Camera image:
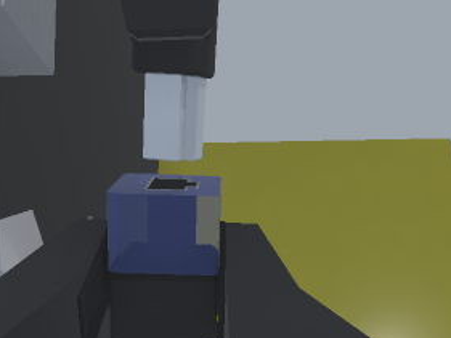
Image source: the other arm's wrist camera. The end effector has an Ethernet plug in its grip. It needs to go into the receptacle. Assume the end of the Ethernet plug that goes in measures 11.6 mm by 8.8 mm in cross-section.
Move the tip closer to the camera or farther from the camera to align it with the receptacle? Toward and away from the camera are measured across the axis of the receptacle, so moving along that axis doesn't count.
Farther

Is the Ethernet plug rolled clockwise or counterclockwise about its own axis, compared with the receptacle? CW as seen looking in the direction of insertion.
Clockwise

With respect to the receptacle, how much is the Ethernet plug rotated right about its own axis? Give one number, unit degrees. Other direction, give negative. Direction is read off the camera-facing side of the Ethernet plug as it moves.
-13

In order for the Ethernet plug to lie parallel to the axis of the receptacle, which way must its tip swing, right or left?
Right

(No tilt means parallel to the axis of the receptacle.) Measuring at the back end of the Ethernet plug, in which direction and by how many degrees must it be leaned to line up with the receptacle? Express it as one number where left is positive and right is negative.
+2°

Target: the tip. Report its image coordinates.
(170, 157)

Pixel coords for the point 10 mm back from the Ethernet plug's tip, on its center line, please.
(172, 103)

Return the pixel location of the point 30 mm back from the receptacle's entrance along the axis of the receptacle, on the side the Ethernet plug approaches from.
(169, 31)

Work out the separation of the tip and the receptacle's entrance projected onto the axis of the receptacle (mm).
7

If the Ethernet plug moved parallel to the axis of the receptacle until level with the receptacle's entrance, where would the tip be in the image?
(170, 193)
